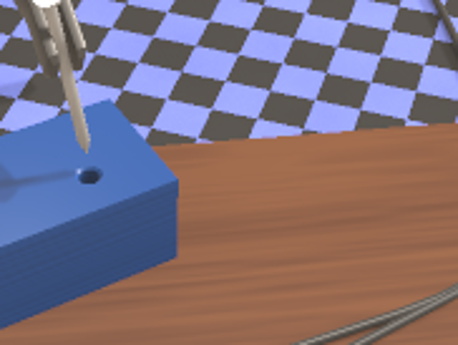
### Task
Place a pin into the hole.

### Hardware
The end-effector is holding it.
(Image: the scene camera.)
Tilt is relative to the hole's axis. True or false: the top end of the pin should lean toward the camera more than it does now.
False

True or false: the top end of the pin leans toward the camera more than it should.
True

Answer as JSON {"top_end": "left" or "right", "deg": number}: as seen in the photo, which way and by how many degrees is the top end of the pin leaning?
{"top_end": "left", "deg": 8}

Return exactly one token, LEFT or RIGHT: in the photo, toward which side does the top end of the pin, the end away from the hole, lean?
LEFT
